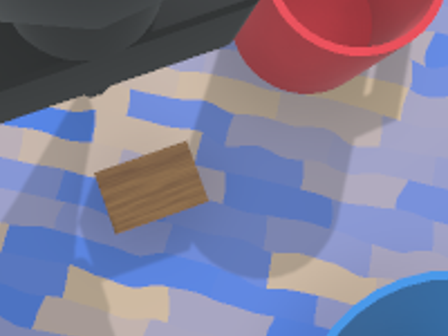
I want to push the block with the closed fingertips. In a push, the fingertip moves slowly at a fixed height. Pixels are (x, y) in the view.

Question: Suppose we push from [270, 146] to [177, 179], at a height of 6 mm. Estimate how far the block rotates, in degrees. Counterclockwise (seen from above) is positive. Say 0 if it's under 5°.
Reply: 0
